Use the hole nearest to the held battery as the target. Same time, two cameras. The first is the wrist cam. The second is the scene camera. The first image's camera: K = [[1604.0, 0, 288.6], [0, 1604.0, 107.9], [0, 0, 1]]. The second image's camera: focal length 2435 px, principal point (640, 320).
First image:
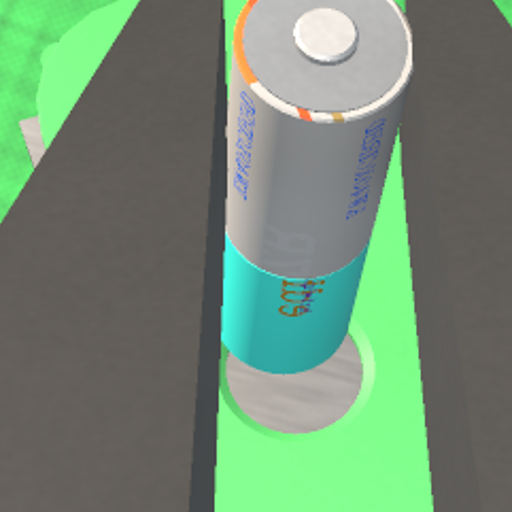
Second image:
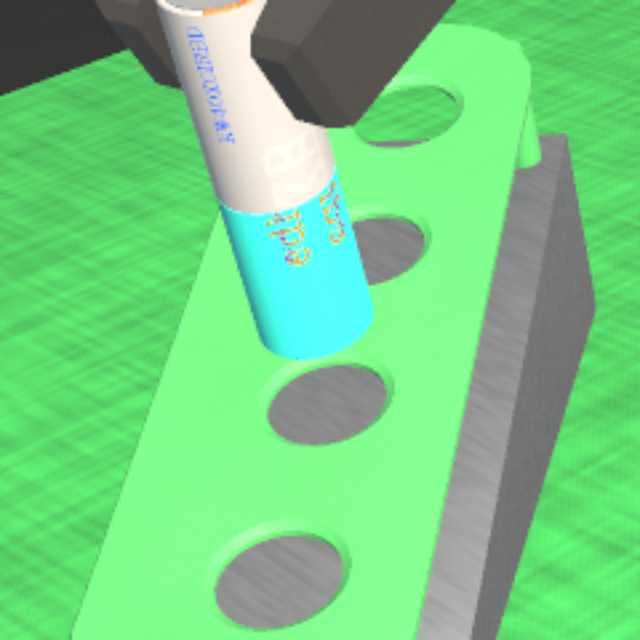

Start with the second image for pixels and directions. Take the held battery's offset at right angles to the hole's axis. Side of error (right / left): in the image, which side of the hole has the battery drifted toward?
Right

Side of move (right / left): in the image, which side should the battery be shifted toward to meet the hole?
Left

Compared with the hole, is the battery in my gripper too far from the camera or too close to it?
It's too close to the camera.
